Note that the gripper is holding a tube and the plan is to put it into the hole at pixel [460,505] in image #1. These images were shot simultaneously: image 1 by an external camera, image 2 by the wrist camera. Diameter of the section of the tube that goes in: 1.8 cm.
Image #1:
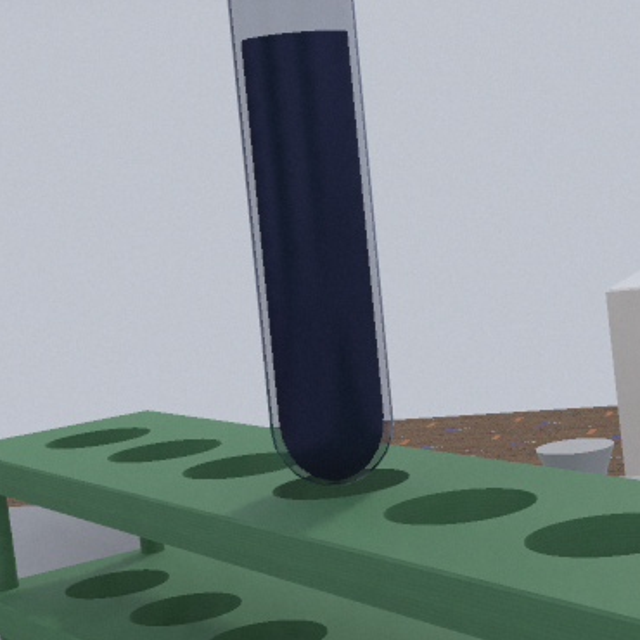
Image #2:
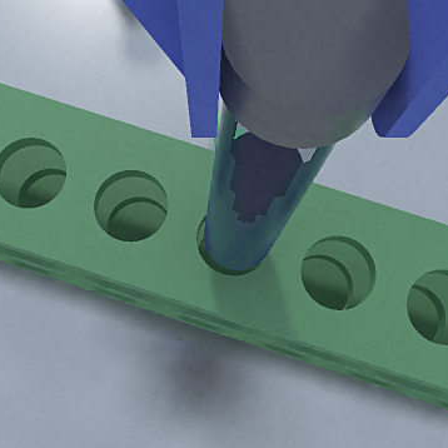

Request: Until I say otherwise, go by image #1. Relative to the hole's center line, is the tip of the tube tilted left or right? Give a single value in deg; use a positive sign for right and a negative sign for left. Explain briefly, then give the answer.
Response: Tip at (337, 484)
50 mm back along its center line: (304, 141)
If it were straight, that would be at (296, 142)
The difference has a component of 8.5 px right
At about 6.97 px/mm, that's 8.5 / 6.97 = 1.2 mm
Its tail end leans asin(1.2 / 50) = 1° that way, so its tip points left
Answer: -1
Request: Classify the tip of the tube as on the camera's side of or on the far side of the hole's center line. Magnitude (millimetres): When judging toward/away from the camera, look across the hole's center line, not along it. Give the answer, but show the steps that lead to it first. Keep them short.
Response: Image #1: tip at (337, 484), hole at (460, 505)
Image #2: tip at (235, 242), hole at (338, 272)
Let g be the gap along the axis, d the offset away from image #1's camera, and s the offset to the right in image #1
s ≈ -16.4 mm
In image #1 it looks 5.1 mm out along the axis: 0.98 g + 0.21 d + 0.01 s = 5.1
In image #2 it looks -23.5 mm across the axis (down is positive): -1.0 d - 0.02 s = -23.5
Solving: g = 0.3 mm, d = 23.8 mm
Answer: 23.8 mm to the far side
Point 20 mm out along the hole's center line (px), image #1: (442, 355)
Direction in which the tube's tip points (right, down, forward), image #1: [0.09, 0.99, 0.08]
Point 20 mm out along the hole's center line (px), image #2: (354, 259)
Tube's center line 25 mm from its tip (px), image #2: (243, 221)
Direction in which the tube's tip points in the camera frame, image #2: [-0.03, 0.21, 0.98]
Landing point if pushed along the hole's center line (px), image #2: (235, 242)
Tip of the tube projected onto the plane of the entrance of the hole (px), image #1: (337, 485)
